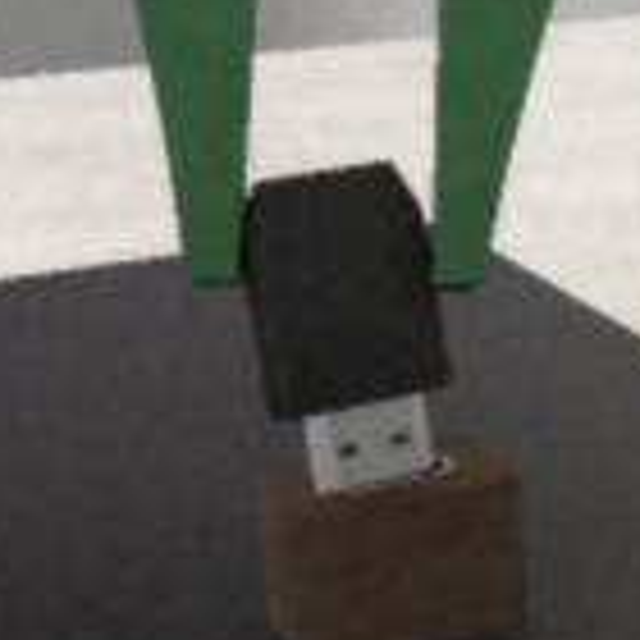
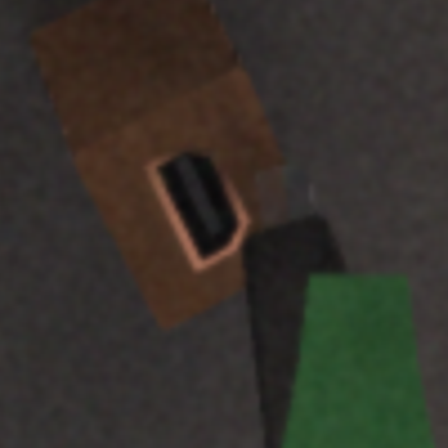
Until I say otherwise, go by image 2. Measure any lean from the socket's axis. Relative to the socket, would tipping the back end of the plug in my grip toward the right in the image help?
Yes
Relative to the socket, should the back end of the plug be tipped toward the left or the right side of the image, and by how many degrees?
Toward the right side, 14 degrees
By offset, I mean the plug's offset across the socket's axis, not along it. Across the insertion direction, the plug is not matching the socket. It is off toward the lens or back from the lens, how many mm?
Back from the lens, 4.1 mm.
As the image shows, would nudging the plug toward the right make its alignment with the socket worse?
Yes
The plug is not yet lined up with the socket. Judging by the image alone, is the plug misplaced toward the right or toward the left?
Toward the right
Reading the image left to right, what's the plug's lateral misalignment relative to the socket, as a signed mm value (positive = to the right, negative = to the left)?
+7.9 mm
